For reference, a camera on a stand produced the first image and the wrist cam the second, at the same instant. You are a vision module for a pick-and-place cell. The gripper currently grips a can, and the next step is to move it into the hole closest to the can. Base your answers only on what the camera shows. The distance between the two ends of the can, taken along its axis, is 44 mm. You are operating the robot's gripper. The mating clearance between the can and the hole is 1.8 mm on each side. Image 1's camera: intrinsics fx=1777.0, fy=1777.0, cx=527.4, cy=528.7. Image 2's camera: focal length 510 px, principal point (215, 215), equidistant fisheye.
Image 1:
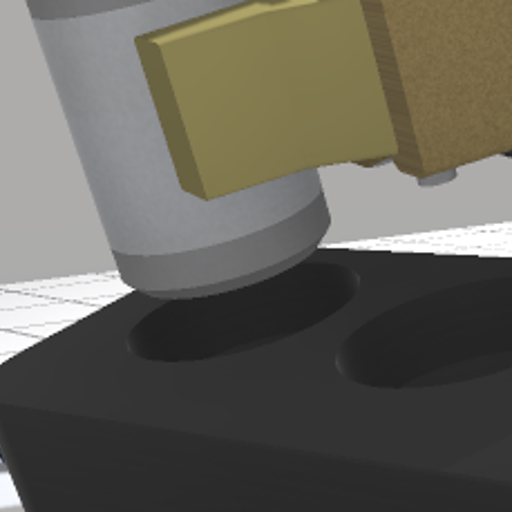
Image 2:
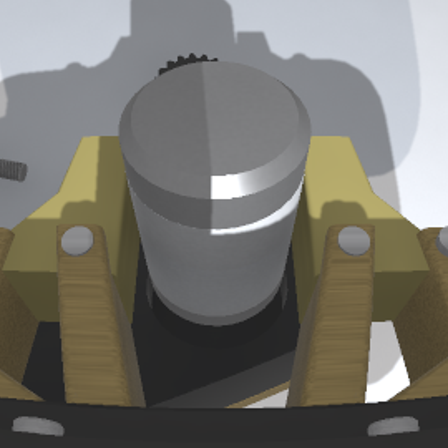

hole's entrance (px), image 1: (243, 309)
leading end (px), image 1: (230, 261)
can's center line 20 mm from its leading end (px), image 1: (182, 107)
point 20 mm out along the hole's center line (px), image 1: (196, 159)
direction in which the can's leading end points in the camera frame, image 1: [0.21, 0.86, 0.46]
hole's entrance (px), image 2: (217, 282)
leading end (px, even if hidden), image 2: (216, 268)
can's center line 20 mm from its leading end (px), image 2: (215, 212)
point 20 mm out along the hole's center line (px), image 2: (217, 231)
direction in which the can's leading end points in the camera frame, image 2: [0.01, 0.58, 0.82]
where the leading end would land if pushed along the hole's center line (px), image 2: (216, 283)
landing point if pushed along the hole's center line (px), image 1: (245, 309)

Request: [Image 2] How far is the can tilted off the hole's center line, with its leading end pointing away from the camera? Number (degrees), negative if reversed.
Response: 0

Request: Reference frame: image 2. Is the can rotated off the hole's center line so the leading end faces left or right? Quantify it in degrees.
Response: 0 degrees

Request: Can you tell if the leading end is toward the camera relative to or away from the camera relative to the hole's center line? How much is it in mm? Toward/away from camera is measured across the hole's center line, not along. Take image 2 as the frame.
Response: 0.2 mm toward

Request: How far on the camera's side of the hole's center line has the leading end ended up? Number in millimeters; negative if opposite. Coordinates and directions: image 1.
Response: 0.1

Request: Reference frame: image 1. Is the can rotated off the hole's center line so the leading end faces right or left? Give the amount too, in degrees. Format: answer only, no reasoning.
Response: 0 degrees
